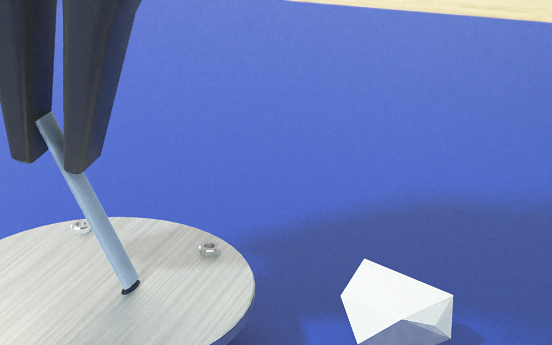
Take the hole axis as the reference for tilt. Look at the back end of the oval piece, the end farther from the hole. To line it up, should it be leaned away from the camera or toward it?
Toward it
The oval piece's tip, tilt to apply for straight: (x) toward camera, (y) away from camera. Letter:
y
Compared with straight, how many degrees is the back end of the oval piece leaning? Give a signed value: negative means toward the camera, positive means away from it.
+13°
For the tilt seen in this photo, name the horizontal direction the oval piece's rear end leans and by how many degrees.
Left, 23°
